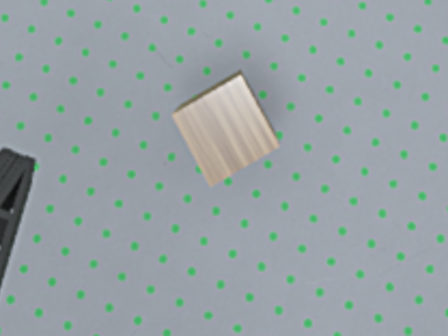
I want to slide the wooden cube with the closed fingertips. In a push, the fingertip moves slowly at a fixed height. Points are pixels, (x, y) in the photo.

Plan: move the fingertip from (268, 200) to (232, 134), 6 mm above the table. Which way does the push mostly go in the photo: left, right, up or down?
up

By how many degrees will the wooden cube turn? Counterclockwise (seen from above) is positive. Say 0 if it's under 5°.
0
